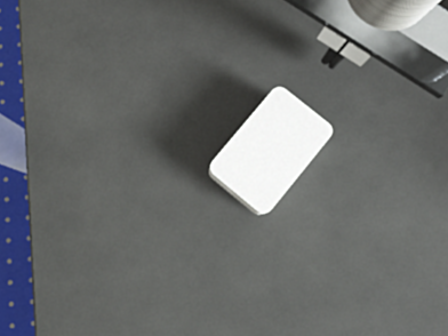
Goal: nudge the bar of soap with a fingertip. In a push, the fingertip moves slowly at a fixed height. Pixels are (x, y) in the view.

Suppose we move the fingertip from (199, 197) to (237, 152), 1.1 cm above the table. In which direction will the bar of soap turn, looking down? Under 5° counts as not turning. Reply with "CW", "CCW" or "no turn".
CW
